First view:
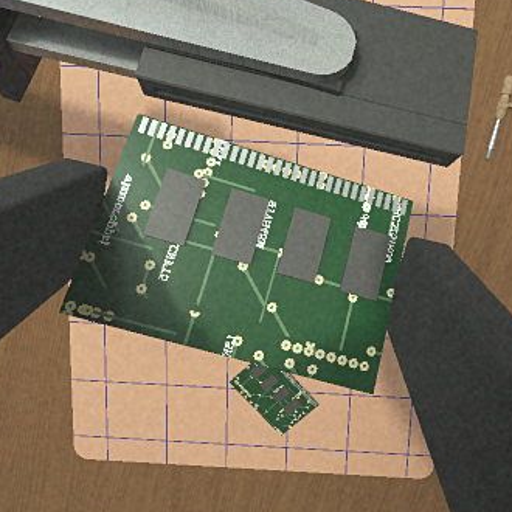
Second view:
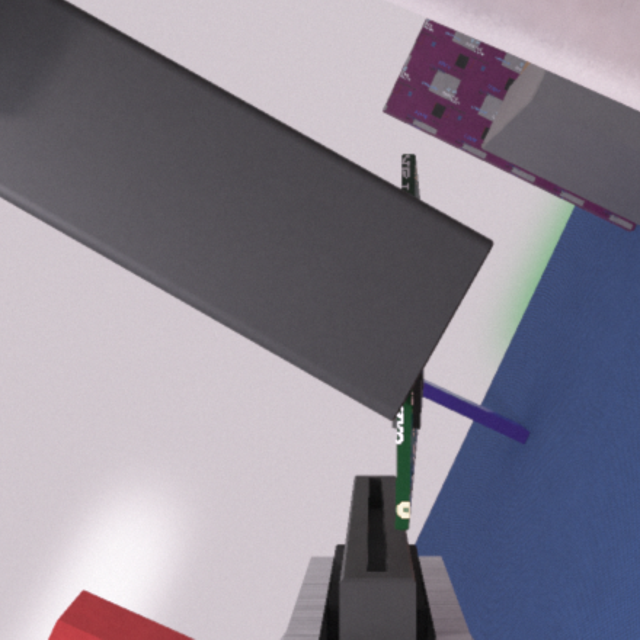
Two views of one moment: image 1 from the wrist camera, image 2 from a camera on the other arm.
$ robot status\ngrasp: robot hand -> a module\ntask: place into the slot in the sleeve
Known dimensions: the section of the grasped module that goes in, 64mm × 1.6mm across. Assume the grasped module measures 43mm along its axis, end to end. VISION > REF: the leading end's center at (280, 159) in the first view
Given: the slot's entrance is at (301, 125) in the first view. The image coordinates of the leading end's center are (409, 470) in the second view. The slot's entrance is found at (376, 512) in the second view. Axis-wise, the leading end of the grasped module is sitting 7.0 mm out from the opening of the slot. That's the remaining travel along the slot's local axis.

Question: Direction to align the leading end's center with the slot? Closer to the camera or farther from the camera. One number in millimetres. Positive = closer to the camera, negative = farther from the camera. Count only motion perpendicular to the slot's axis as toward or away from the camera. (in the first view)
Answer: 5.1

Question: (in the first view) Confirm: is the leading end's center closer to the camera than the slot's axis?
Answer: no

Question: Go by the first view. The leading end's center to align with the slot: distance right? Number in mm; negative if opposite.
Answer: 2.8

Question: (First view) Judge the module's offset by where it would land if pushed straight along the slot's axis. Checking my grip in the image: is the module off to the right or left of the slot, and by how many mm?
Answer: Left, 2.8 mm

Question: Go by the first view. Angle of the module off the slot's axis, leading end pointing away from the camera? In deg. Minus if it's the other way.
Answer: -1.0

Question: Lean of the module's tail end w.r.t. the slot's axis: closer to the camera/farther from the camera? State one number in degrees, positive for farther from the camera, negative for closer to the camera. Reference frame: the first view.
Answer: 1.0

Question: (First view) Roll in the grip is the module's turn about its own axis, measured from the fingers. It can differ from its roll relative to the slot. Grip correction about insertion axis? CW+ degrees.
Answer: -4.0°

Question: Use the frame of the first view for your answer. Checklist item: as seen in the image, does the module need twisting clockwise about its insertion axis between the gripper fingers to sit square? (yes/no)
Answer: No

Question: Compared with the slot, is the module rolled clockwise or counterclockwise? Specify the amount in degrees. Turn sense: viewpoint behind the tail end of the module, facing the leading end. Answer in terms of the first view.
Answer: clockwise, 4.1°

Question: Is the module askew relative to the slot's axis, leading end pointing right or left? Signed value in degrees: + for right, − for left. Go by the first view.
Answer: 3.3
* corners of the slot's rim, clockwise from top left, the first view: (152, 86), (444, 156), (439, 160), (154, 92)
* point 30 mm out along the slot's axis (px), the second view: (376, 320)
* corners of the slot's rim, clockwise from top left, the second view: (368, 477), (382, 477), (388, 571), (366, 571)
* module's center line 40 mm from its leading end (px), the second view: (414, 209)
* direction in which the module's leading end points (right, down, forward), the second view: [-0.02, 1.00, 0.00]
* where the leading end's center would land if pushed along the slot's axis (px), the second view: (409, 516)
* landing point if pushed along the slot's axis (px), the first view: (286, 131)

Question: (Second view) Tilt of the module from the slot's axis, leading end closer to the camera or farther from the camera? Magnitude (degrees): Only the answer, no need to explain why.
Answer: farther, 3.3°
